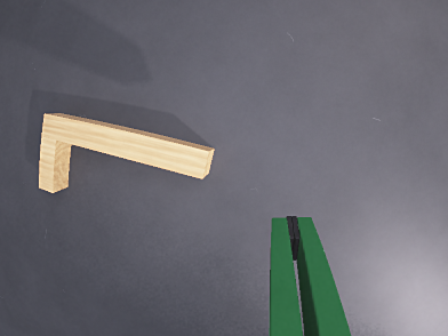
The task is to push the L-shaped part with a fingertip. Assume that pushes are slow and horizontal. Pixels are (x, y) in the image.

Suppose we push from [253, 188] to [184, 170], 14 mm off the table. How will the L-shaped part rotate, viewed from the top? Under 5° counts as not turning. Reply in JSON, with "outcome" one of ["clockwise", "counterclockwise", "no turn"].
{"outcome": "no turn"}
